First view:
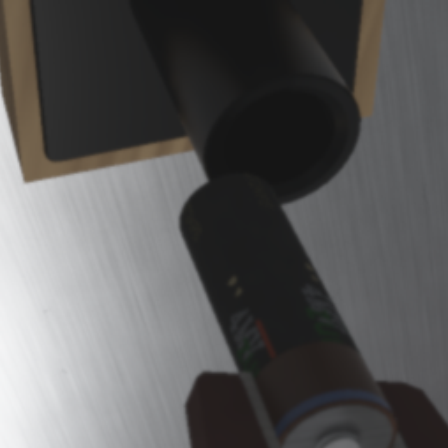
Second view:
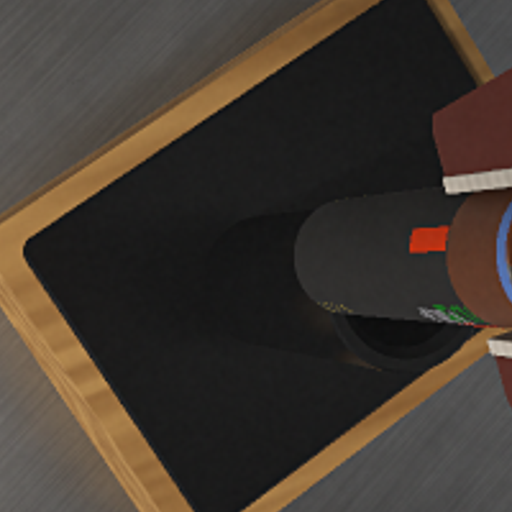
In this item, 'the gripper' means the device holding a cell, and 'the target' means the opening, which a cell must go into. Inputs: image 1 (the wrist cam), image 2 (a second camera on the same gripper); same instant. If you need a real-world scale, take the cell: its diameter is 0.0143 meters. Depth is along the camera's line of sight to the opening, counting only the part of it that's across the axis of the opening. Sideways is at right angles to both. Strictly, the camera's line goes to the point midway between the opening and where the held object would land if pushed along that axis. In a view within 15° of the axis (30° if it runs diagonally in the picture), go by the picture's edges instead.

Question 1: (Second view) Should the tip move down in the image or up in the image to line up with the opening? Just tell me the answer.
down
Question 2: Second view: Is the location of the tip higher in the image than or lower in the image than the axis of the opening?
higher
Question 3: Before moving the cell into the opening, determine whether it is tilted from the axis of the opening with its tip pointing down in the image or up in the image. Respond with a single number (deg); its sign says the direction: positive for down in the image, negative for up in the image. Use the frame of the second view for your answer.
0
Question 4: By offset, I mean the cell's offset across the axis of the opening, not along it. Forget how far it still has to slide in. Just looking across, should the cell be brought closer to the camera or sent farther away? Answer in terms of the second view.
farther away
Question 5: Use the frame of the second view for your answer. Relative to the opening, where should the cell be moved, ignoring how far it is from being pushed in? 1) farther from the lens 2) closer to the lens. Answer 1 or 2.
1
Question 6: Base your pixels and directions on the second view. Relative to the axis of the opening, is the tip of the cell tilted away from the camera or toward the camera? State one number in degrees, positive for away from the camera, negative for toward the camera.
-1
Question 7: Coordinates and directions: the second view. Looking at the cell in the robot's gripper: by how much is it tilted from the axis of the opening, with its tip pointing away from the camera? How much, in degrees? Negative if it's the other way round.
-1
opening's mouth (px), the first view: (281, 145)
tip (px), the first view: (226, 212)
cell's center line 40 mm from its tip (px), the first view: (310, 389)
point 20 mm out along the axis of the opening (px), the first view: (324, 222)
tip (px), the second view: (346, 256)
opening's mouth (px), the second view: (407, 286)
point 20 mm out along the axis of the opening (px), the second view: (483, 289)
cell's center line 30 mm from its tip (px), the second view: (466, 254)
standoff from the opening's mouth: 5 mm
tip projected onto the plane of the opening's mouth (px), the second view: (330, 256)
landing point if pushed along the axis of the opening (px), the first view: (217, 193)
